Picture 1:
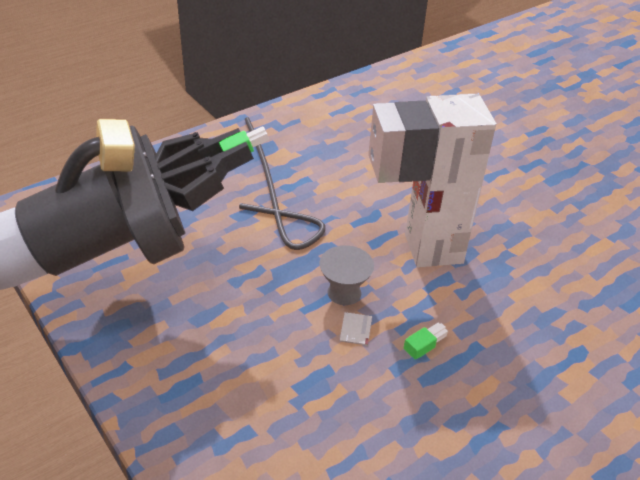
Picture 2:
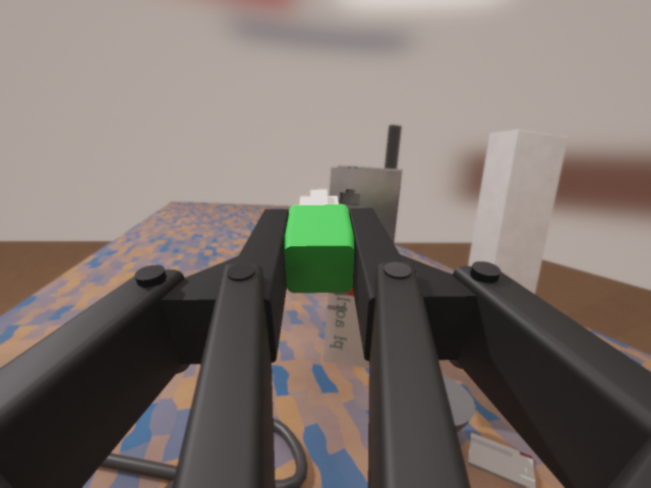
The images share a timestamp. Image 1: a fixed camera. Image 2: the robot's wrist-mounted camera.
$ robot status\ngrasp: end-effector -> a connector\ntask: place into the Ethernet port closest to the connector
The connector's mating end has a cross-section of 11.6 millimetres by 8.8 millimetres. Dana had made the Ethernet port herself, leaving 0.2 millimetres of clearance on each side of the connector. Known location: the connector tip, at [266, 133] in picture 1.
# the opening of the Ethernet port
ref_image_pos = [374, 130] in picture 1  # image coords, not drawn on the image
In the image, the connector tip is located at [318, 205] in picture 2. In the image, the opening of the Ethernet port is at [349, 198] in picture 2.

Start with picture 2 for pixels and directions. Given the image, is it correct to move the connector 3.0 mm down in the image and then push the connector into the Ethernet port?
Not yet. Tilt the connector's back end 11° left and 18° up in the image, pivoting on its tip. Turn it 3° clockwise, as seen from its back end. Then make that move, and guide it straight in.
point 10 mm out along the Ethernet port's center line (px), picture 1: [362, 130]
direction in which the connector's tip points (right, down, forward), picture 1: [0.90, -0.43, 0.08]
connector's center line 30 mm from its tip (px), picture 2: [319, 252]
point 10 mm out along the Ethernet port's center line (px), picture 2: [347, 199]
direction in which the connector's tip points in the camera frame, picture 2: [-0.02, -0.48, 0.88]
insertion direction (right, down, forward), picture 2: [0.18, -0.19, 0.97]
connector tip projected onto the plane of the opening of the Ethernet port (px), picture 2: [349, 193]
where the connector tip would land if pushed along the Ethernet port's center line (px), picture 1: [374, 126]
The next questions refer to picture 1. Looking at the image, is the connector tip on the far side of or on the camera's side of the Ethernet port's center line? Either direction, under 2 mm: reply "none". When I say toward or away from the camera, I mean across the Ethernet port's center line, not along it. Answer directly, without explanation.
none
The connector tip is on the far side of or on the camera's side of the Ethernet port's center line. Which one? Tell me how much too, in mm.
camera's side, 1.4 mm
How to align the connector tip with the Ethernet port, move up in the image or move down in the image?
down
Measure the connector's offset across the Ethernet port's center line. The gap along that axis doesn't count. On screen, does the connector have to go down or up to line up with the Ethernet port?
Down
